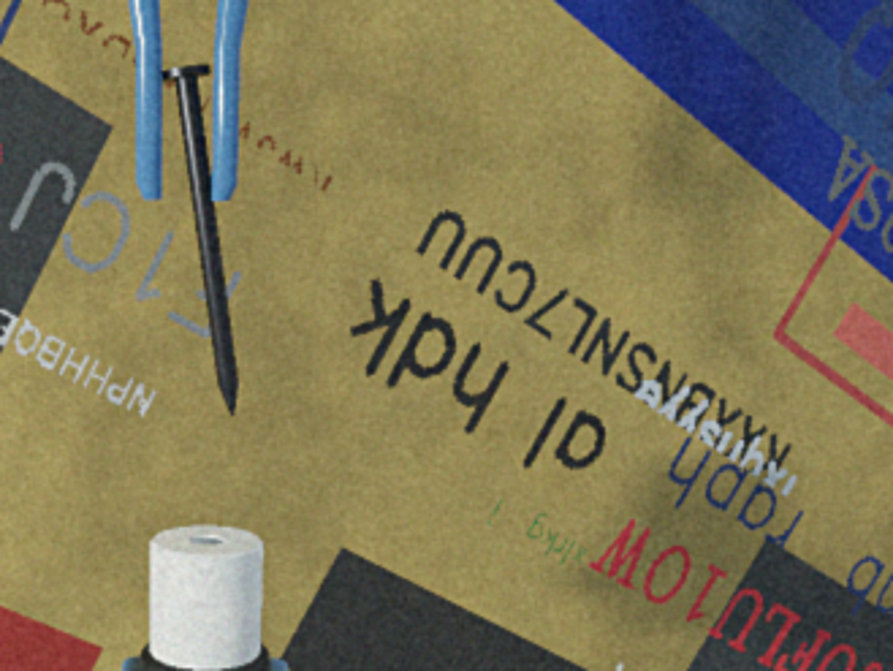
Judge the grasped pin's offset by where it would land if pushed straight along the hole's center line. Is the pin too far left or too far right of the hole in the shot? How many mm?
Right, 3.3 mm
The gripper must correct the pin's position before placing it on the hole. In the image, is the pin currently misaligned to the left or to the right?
To the right
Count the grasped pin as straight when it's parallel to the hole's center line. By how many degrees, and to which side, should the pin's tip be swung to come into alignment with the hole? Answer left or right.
9 degrees, left
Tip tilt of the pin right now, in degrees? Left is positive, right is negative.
-9°
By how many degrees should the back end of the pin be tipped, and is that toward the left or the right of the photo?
9°, toward the right.
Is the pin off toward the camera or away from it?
away
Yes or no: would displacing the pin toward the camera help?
Yes
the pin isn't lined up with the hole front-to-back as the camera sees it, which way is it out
back, away from the camera
